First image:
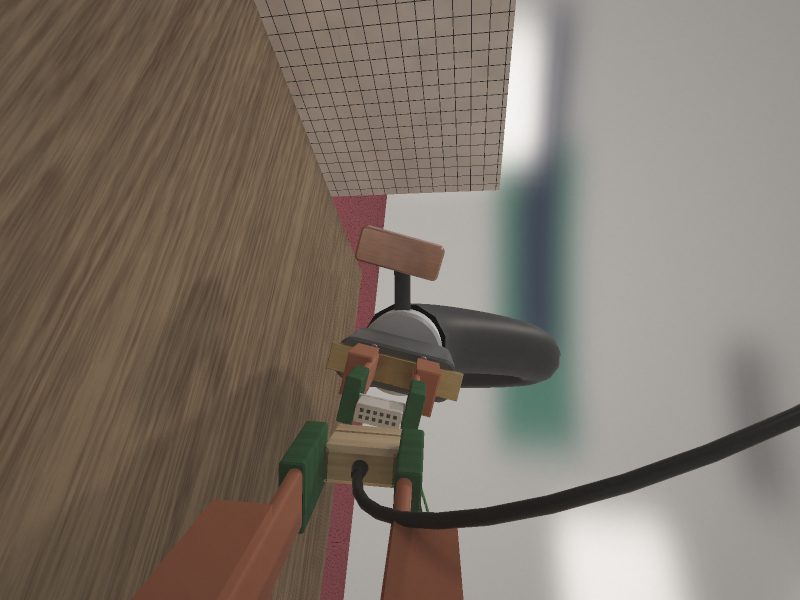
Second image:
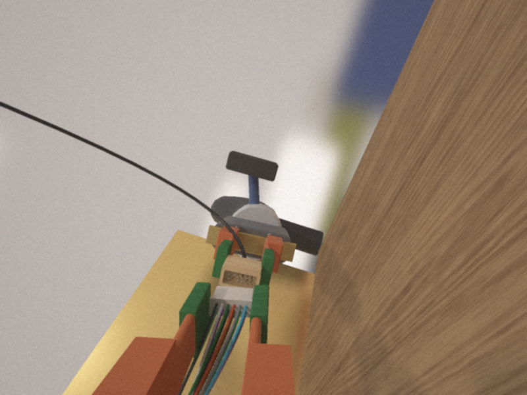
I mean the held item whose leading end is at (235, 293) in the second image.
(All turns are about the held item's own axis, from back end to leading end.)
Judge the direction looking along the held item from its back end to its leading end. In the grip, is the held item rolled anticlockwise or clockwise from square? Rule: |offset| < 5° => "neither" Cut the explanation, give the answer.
neither
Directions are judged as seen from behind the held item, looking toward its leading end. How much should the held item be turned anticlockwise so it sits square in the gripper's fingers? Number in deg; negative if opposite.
+1.5
